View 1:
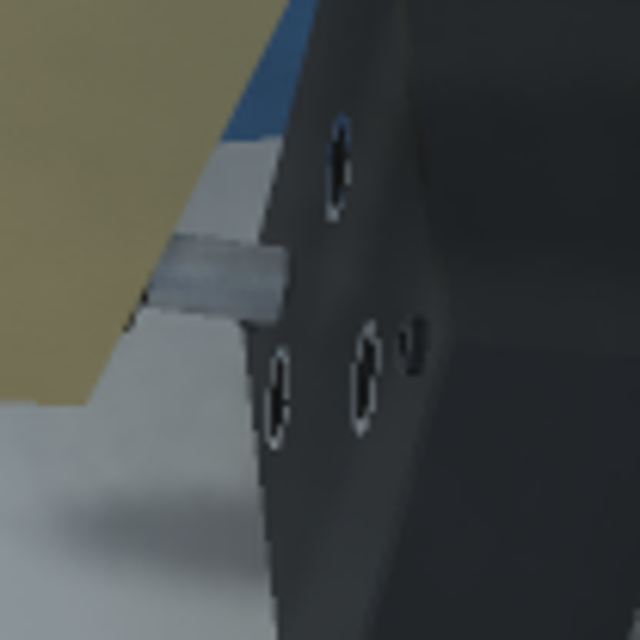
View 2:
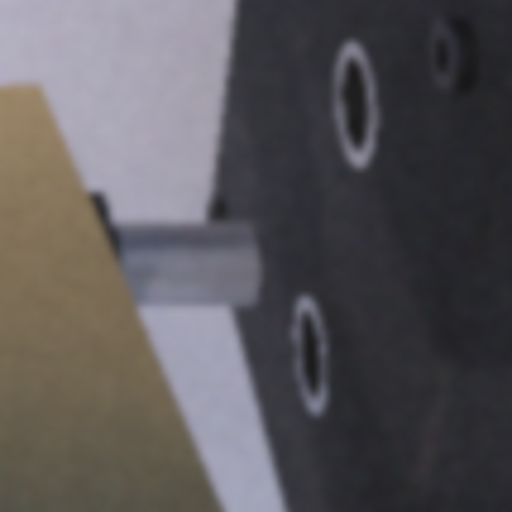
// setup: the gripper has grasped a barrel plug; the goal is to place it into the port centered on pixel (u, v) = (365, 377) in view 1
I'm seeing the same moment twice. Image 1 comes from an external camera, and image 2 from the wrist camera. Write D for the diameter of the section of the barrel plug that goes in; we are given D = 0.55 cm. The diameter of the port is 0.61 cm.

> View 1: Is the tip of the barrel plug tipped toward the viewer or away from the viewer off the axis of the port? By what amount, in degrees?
toward, 1°
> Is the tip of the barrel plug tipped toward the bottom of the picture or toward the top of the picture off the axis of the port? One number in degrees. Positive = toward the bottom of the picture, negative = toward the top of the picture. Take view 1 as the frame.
3
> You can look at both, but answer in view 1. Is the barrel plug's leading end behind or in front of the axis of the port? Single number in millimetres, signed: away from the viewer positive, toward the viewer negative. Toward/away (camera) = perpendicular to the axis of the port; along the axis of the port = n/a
7
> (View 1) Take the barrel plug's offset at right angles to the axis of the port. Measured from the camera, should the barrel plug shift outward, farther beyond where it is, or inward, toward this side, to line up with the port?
Inward
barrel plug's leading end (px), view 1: [289, 288]
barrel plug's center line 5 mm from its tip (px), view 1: [220, 278]
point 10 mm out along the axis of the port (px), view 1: [224, 364]
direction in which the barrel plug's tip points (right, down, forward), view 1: [0.99, 0.13, 0.08]
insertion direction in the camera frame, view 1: [0.99, 0.08, 0.10]
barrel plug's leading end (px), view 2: [260, 263]
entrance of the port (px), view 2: [311, 354]
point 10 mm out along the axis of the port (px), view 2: [172, 357]
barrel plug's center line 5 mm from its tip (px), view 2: [188, 263]
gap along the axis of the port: 5 mm
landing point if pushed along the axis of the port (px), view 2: [327, 262]
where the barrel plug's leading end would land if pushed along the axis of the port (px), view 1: [354, 293]
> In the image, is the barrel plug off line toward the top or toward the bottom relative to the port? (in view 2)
Toward the top
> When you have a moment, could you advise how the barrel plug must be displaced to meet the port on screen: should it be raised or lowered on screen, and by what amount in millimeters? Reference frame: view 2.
Lowered, 6 mm
